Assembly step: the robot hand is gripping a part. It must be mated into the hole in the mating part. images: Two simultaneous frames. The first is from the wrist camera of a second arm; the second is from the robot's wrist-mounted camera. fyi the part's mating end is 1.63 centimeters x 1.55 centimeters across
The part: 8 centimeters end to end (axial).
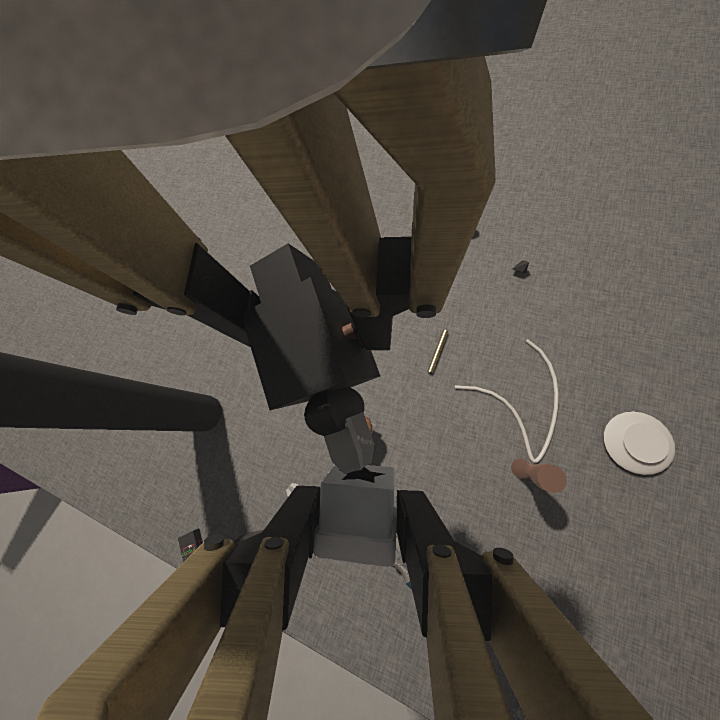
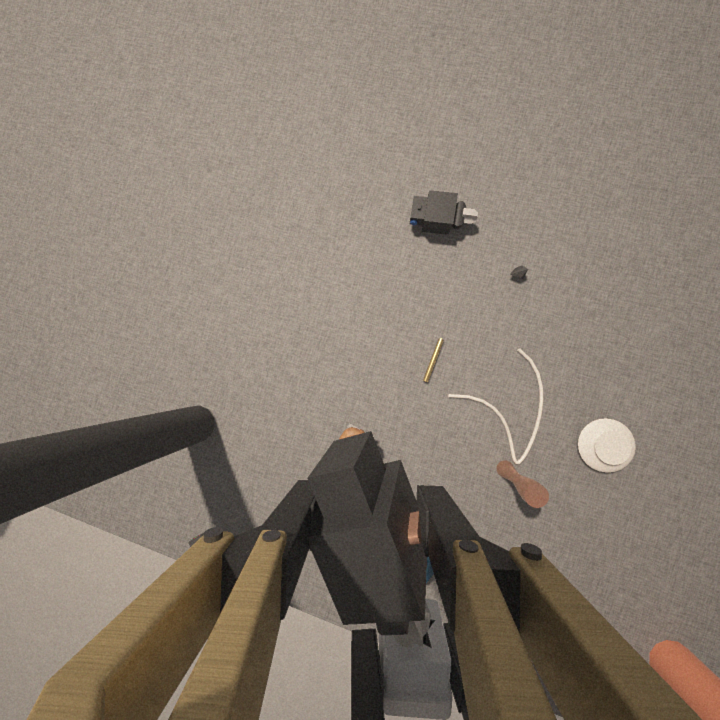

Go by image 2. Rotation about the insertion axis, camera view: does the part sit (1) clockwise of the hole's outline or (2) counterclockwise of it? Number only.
1
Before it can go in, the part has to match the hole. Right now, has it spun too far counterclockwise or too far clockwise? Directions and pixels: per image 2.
clockwise
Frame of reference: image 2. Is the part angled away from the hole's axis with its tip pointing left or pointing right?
Right
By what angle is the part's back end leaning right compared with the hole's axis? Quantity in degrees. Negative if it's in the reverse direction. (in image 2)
-21.8
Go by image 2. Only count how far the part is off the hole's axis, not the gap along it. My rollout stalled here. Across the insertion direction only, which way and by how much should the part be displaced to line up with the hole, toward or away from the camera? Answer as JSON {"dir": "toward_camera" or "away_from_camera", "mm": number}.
{"dir": "away_from_camera", "mm": 6.9}
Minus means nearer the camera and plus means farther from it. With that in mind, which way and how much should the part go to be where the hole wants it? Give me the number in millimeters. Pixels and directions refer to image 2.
+6.9 mm
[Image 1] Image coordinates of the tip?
(357, 468)
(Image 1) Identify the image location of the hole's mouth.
(361, 474)
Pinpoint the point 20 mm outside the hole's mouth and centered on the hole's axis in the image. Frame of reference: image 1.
(363, 420)
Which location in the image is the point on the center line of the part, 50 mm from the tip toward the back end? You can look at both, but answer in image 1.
(314, 338)
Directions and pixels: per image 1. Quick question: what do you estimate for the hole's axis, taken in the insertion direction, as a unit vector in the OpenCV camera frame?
[-0.04, 1.00, -0.06]
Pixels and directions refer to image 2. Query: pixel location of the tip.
(415, 635)
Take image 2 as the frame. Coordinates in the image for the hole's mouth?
(414, 626)
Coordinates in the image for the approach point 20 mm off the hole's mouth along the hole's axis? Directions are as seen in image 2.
(416, 584)
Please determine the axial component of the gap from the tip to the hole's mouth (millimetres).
4.3 mm
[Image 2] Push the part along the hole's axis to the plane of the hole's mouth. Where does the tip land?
(415, 644)
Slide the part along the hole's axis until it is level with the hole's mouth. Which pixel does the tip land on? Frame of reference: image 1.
(356, 480)
